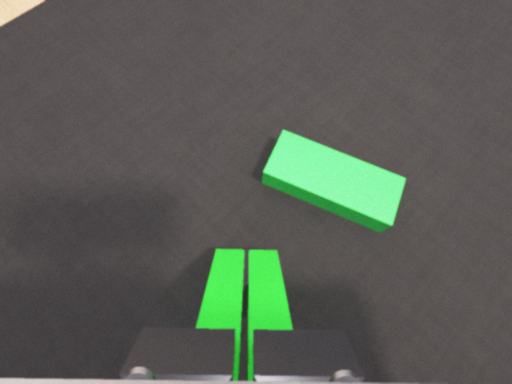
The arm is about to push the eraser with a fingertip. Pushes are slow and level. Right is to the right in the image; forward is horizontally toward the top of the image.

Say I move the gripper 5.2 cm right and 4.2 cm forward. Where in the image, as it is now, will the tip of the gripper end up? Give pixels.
(359, 171)

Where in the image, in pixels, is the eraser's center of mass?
(331, 180)

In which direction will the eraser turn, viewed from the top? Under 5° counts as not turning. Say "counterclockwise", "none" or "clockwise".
counterclockwise

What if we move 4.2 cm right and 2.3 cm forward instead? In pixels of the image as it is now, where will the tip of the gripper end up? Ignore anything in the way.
(341, 211)
